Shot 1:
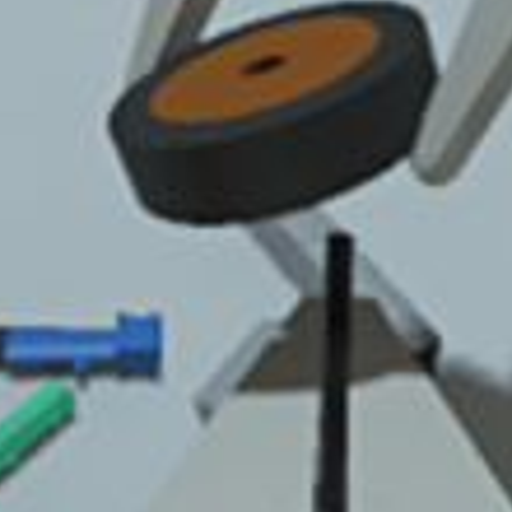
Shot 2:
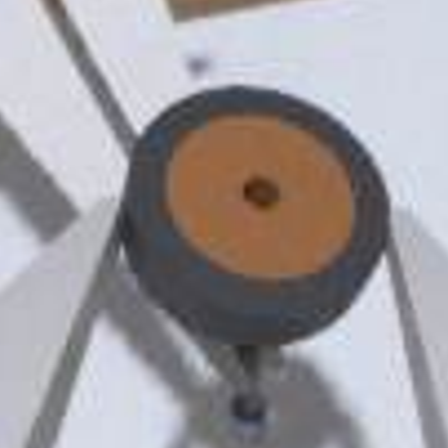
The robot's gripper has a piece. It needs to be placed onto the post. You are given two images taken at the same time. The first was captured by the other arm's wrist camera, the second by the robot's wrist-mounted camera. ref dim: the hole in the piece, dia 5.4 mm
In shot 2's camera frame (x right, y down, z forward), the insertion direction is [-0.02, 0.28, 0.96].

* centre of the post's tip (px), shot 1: [340, 236]
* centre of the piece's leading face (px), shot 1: [290, 144]
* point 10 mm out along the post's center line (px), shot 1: [342, 163]
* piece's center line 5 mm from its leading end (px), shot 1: [277, 105]
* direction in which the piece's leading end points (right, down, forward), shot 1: [0.27, 0.78, 0.56]
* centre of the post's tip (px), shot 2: [247, 340]
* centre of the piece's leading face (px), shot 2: [246, 232]
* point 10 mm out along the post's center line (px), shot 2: [247, 324]
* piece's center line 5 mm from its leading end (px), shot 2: [253, 213]
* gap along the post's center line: 16.0 mm
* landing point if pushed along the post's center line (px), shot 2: [246, 264]
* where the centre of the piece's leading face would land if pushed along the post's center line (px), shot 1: [289, 271]

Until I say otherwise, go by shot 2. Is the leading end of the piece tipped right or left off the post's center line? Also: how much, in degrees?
13° left

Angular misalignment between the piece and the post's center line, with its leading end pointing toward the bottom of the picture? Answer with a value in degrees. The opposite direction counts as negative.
13

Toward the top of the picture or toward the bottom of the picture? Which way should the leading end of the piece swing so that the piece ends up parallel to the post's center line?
up

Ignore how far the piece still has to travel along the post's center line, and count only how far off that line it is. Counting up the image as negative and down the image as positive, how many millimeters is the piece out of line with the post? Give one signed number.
-12.0 mm

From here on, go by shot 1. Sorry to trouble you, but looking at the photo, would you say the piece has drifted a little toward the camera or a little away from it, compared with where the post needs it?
toward
